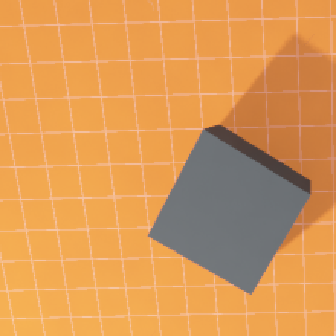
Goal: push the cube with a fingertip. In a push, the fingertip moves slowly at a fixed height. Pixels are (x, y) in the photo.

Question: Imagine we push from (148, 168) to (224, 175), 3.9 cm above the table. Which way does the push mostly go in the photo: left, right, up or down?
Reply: right

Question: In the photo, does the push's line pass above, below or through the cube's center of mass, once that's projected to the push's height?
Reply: Above it

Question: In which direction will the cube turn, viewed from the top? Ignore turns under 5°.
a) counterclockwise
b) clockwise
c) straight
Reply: b
